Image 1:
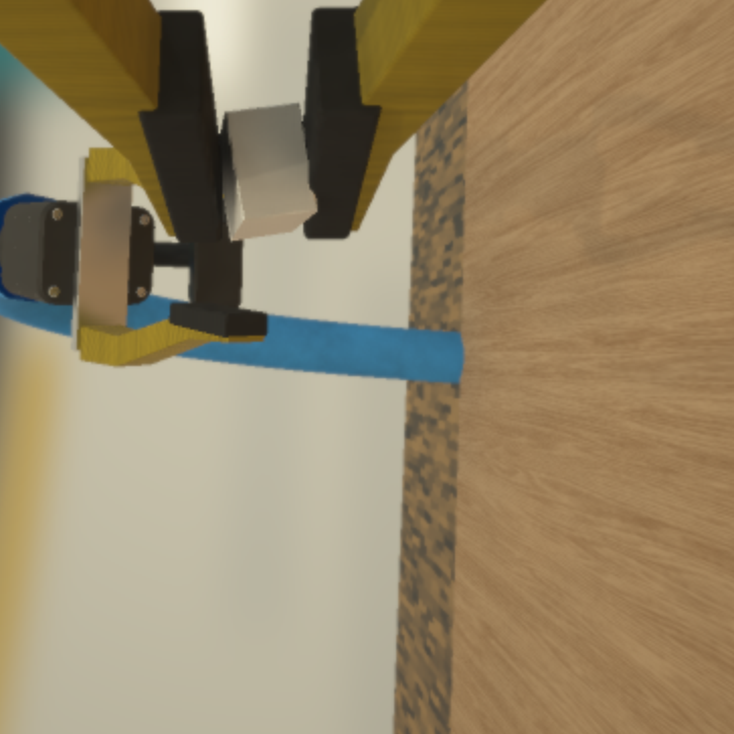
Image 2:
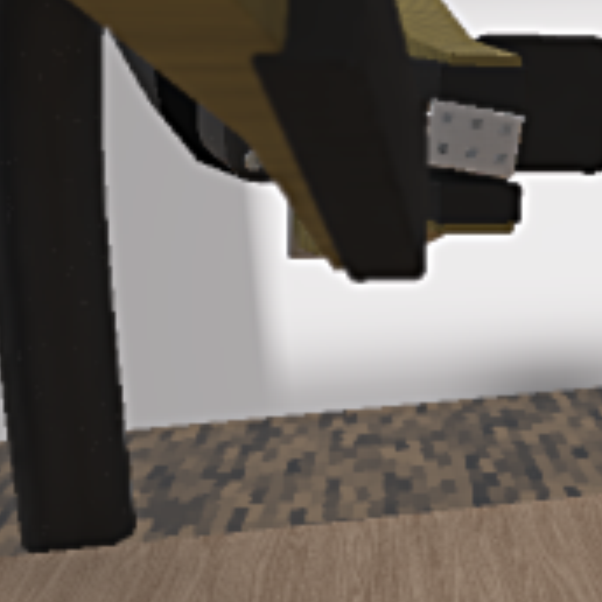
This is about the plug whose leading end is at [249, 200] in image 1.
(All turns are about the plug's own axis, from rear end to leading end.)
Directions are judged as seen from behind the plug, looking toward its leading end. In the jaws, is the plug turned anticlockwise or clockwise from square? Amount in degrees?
anticlockwise, 8.0°
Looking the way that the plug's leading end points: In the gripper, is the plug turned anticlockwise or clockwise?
anticlockwise
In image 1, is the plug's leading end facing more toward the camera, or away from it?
away
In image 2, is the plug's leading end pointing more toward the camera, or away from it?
toward
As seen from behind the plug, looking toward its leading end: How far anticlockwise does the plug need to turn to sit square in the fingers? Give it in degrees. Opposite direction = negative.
-8.0
